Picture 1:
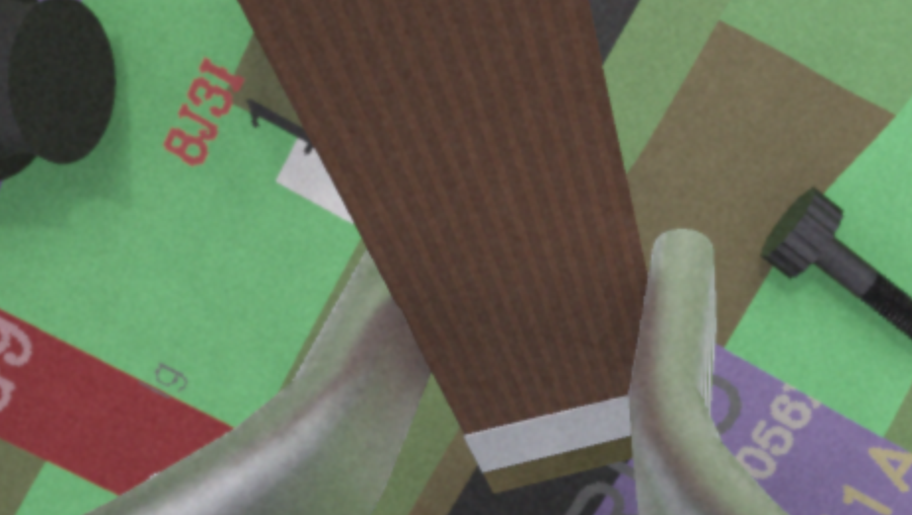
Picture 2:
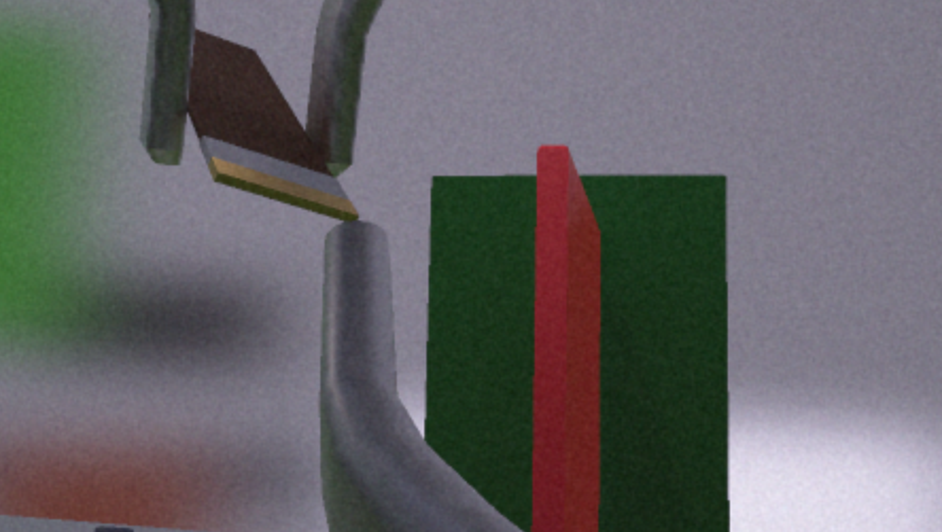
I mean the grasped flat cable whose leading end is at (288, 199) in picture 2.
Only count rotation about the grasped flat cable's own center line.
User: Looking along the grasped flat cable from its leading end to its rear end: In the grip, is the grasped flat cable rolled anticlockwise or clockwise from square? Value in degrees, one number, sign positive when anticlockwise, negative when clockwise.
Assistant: -15
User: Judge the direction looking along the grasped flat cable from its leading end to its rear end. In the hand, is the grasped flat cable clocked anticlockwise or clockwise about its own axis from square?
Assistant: Clockwise
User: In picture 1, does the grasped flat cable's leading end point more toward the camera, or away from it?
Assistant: Away
